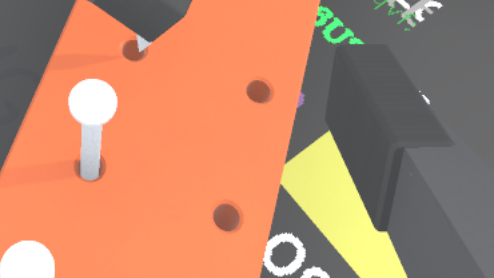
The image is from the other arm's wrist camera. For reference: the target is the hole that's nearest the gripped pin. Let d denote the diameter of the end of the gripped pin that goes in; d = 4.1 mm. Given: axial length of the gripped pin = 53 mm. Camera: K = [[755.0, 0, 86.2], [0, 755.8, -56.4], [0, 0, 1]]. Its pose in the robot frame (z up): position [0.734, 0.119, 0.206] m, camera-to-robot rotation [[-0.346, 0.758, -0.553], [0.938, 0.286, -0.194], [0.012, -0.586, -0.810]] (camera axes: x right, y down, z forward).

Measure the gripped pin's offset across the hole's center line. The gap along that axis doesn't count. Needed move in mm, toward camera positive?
-1 mm

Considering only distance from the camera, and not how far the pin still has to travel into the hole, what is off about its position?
It is too close to the camera

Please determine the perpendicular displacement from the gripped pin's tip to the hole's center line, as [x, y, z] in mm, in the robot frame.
[-1.1, -1.9, 0.0]

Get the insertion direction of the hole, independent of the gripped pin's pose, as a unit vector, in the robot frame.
[0.00, 0.00, -1.00]

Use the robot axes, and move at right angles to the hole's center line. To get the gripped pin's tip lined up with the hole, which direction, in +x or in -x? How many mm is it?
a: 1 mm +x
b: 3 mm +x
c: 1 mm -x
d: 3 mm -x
c

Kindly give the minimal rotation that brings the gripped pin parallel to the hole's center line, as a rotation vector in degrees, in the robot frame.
[6, 6, 0]

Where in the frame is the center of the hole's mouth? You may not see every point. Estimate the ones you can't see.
(133, 48)

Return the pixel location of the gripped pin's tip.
(140, 50)

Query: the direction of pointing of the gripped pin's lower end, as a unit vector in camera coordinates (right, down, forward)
[-0.14, 0.63, 0.77]

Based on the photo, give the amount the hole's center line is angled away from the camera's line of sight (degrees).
28°

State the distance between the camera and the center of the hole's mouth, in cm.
18.7 cm

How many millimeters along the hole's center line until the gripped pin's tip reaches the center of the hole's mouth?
2 mm

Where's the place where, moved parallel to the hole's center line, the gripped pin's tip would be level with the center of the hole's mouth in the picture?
(139, 55)

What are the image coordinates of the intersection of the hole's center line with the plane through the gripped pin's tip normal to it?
(134, 44)
